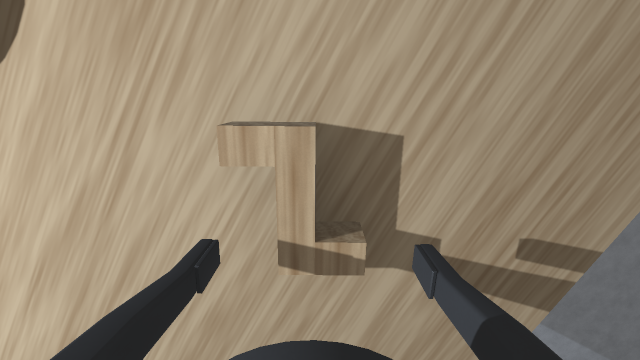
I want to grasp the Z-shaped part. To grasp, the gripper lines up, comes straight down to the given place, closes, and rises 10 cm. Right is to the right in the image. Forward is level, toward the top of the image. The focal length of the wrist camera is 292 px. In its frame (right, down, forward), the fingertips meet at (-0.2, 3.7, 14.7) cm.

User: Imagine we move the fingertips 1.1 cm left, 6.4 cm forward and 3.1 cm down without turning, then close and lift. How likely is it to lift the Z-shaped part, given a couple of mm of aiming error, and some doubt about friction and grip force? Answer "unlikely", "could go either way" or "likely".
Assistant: could go either way
